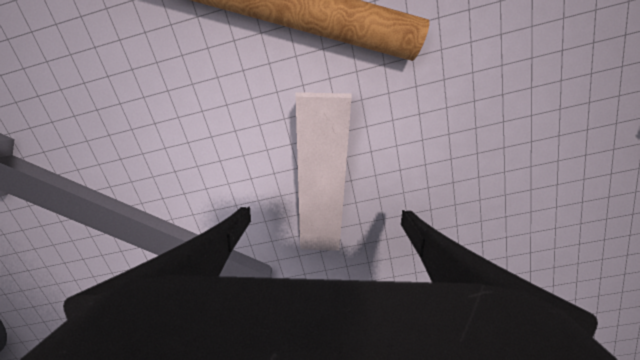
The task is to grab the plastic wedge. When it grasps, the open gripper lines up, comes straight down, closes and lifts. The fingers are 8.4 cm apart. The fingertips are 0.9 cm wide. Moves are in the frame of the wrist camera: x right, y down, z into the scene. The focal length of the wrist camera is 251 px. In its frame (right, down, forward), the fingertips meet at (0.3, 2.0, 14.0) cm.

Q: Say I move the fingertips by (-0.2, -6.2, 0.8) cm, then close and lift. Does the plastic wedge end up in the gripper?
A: Yes

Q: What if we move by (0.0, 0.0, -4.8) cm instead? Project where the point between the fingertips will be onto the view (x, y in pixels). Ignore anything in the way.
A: (328, 233)

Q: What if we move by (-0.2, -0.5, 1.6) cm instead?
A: (322, 204)

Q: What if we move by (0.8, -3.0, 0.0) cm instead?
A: (339, 162)

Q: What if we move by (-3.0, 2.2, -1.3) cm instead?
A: (266, 262)

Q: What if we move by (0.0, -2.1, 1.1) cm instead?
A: (325, 177)
